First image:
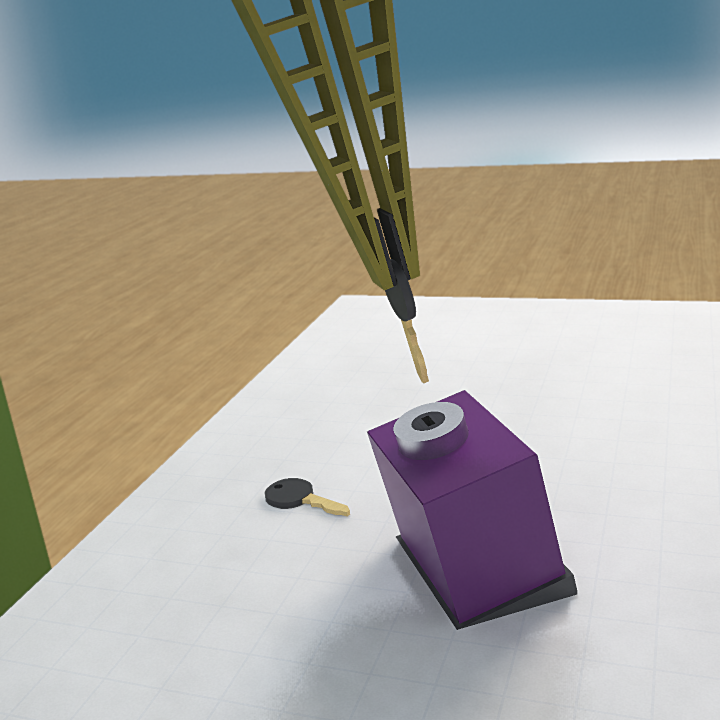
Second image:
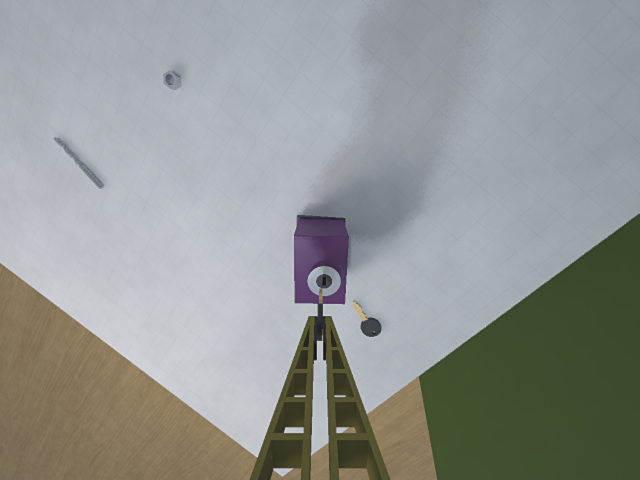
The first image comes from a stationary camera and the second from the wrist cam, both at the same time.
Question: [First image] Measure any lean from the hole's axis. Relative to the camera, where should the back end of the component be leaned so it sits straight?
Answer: Toward the camera
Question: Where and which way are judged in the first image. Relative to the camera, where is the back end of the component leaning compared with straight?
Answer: Away from the camera
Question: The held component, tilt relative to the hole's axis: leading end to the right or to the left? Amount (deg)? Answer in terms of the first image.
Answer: 1° right
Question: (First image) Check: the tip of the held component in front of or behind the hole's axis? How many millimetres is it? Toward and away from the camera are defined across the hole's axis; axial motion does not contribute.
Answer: 1 mm in front
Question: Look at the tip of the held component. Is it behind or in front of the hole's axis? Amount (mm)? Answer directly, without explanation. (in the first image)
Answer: 1 mm in front
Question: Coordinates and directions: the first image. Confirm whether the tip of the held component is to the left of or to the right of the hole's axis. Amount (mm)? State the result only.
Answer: 3 mm right
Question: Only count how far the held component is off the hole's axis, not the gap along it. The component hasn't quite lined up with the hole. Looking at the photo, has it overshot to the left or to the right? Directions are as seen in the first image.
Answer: It has overshot to the right.
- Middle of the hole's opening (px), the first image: [428, 421]
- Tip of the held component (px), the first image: [425, 381]
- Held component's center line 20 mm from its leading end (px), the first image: [409, 329]
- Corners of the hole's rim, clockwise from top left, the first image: [420, 418], [428, 415], [435, 423], [428, 426]
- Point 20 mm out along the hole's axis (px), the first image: [414, 373]
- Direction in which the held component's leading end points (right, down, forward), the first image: [0.29, 0.90, 0.33]
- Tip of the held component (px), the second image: [320, 289]
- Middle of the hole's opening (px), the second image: [324, 281]
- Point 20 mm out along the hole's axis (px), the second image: [324, 294]
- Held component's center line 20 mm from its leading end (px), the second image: [320, 306]
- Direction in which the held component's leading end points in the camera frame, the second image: [0.02, -0.41, 0.91]
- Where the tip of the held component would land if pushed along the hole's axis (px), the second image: [320, 279]
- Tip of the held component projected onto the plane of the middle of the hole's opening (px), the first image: [436, 419]
